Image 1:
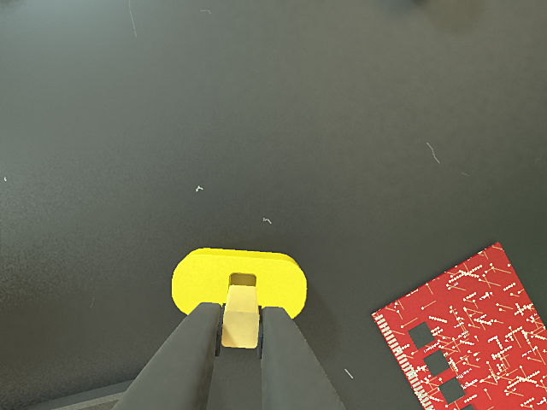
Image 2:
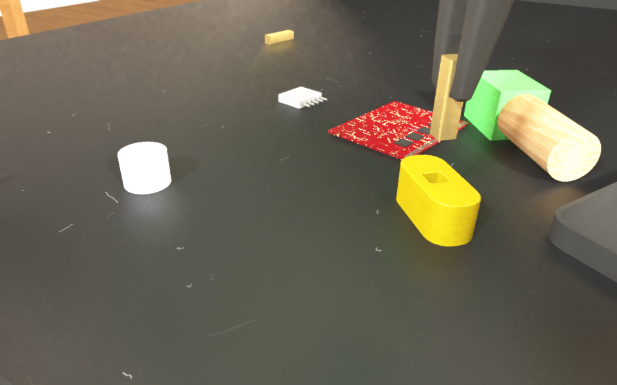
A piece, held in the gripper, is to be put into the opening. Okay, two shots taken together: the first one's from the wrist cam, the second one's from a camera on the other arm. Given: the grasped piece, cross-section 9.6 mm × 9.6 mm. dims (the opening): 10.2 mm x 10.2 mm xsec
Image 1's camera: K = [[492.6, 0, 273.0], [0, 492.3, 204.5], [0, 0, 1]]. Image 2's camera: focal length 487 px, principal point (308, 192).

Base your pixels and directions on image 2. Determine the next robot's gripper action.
It's lined up and straight, so push it straight in.
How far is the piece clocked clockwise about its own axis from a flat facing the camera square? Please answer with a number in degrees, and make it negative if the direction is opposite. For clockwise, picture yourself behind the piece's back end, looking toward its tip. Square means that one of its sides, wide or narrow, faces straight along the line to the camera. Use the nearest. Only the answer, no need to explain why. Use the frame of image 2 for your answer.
-31
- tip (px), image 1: (242, 299)
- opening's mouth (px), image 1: (242, 287)
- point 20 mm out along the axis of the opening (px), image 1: (241, 298)
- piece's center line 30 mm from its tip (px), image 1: (240, 323)
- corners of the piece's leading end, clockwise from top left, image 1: (229, 284), (257, 286), (255, 314), (227, 312)
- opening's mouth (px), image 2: (436, 177)
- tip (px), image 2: (442, 135)
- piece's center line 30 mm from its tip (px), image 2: (453, 72)
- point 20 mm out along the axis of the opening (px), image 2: (442, 139)
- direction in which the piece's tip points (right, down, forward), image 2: [-0.02, 0.86, 0.51]
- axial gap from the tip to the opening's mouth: 22.0 mm
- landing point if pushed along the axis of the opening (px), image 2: (435, 176)
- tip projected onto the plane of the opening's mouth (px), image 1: (243, 287)
